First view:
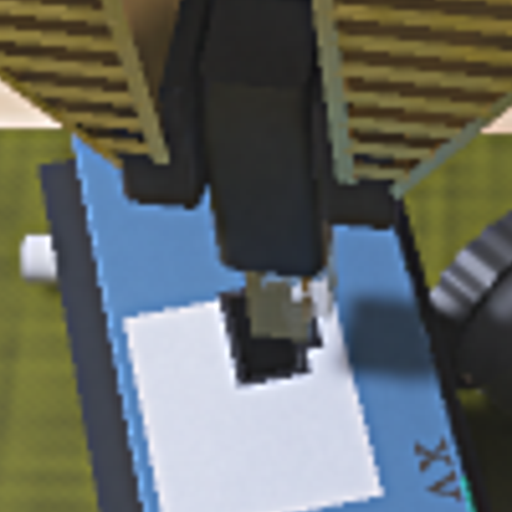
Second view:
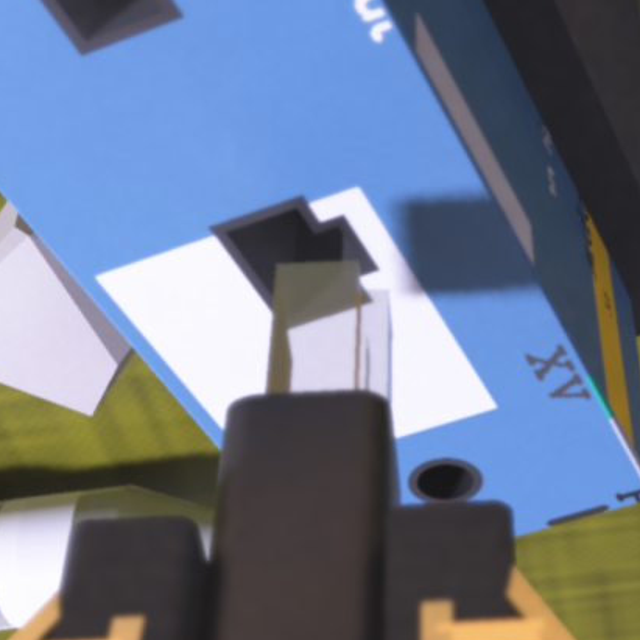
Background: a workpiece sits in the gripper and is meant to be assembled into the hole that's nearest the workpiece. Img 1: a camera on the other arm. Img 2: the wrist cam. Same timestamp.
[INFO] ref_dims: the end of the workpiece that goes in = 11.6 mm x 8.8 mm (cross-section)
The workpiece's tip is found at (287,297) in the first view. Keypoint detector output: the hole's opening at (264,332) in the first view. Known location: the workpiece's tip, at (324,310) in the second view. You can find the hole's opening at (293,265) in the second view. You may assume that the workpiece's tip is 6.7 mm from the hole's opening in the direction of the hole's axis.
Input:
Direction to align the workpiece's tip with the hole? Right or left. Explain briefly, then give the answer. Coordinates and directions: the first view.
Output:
Tip at (287,297), hole at (264,332)
Gap along the axis ≈ 6.7 mm
Pushed straight in, it lands at (290,328)
Its miss has a component of 27.3 px right
Scale that way ≈ 8.3 px/mm
Offset = 27.3 / 8.3 = 3.3 mm
Answer: left
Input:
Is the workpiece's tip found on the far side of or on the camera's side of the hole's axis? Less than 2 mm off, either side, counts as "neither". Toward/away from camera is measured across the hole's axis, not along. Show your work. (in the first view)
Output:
The first view: tip at (287,297), hole at (264,332)
The second view: tip at (324,310), hole at (293,265)
Let g be the gap along the axis, d the offset away from the first view's camera, and s the offset to the right in the first view
s ≈ 3.3 mm
In the first view it looks 3.8 mm out along the axis: 0.54 g + 0.84 d - 0.01 s = 3.8
In the second view it looks 3.5 mm out along the axis: 0.69 g - 0.65 d - 0.3 s = 3.5
Solving: g = 6.7 mm, d = 0.2 mm
Answer: neither
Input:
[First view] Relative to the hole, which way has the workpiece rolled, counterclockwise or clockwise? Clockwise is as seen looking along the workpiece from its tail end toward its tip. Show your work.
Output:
Across its tip, its midline runs from (251,293) to (324,301)
Matched to the hole, that would run from (251,304) to (324,290)
So it's rolled about 21° clockwise
Answer: clockwise
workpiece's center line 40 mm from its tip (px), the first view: (266,78)
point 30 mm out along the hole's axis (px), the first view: (246,182)
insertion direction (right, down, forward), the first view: [0.02, 0.49, 0.87]
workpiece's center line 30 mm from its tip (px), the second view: (306,620)
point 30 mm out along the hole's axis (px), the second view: (269,551)
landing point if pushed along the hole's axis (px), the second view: (328,255)
